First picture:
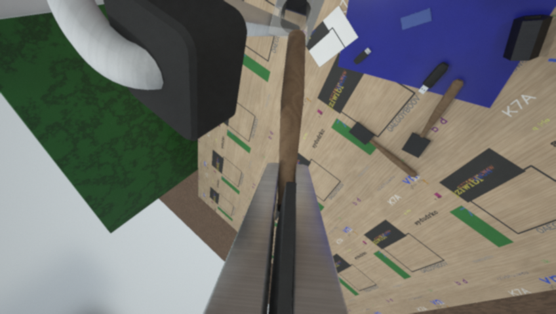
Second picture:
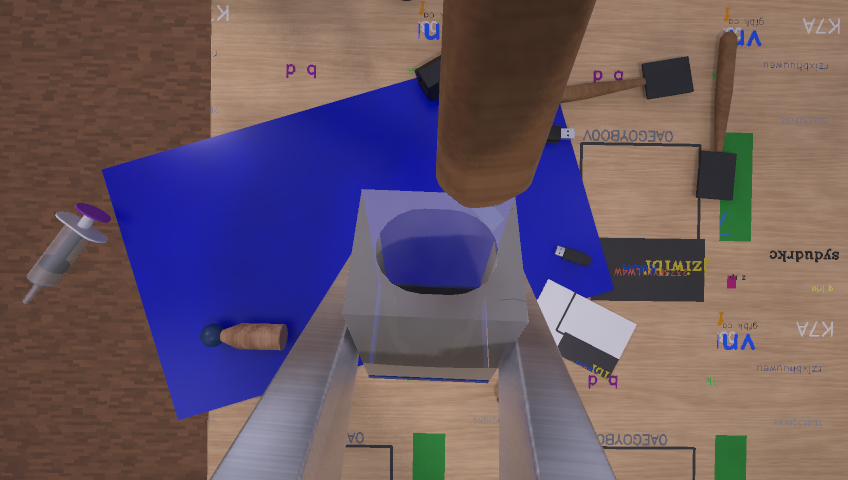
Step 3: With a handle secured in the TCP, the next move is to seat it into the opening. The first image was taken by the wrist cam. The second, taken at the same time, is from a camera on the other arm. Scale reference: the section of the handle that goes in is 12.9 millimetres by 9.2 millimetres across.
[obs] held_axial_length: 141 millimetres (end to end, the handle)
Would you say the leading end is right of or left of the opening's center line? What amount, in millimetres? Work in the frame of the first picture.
right, 2 mm

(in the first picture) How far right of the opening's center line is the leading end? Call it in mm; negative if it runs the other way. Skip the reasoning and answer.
2

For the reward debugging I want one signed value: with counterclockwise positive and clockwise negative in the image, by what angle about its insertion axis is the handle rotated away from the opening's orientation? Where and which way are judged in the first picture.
10.3°

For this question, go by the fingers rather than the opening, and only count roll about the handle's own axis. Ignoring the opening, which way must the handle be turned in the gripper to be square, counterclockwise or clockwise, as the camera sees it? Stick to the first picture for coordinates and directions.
It must be turned counterclockwise in the gripper.

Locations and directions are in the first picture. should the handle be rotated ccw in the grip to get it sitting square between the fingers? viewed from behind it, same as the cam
yes

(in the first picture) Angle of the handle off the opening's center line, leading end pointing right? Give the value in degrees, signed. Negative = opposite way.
-0.4

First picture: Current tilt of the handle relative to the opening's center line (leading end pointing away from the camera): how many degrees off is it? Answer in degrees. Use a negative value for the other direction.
0.6

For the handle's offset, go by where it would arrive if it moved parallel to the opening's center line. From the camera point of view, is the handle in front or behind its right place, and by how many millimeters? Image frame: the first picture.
Behind, 6 mm

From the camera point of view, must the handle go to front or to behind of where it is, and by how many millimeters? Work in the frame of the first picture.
To front, 6 mm

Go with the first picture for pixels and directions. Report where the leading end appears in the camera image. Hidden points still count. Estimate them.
[296, 37]

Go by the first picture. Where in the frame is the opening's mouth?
[295, 16]

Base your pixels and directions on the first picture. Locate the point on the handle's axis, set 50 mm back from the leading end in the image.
[292, 97]

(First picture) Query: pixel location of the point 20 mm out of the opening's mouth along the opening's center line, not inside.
[293, 34]

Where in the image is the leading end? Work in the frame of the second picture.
[480, 191]

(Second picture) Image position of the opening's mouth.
[437, 248]

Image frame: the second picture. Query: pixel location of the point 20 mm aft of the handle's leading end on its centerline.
[506, 60]

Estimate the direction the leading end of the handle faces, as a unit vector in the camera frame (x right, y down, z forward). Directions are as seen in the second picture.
[0.00, 0.54, 0.84]

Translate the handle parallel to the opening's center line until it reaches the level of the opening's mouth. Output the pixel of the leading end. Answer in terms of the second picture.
[471, 234]

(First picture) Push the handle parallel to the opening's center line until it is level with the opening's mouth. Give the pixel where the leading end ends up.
[297, 28]

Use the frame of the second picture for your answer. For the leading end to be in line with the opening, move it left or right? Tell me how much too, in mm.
left, 5 mm

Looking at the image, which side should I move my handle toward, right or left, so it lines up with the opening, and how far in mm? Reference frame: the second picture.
Left, 5 mm
